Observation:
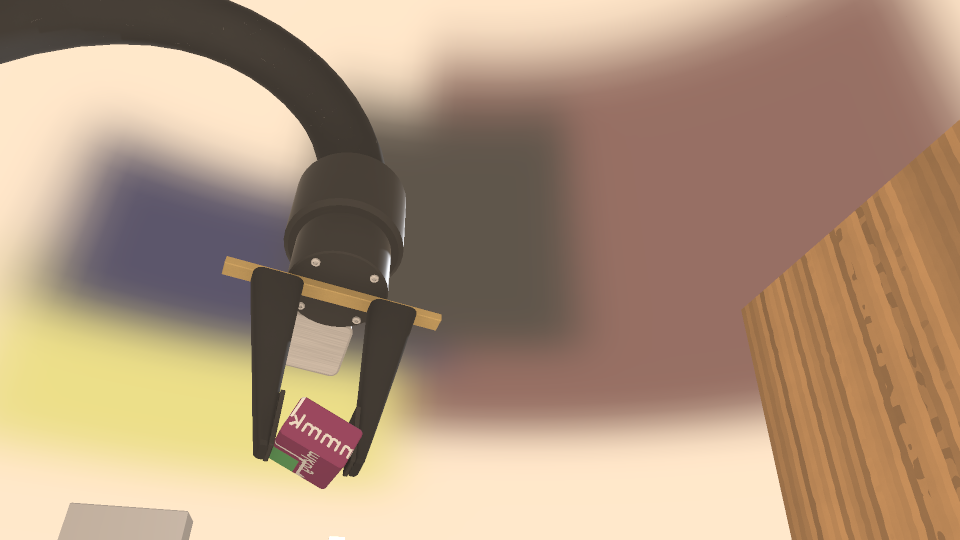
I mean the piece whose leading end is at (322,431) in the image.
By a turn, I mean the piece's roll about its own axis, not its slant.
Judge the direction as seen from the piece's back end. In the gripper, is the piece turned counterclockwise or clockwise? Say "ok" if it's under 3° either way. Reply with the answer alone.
counterclockwise
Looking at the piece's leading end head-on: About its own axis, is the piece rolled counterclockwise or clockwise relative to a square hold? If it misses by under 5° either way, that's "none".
clockwise
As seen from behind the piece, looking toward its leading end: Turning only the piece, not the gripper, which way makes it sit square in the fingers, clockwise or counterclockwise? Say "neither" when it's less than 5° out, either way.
clockwise
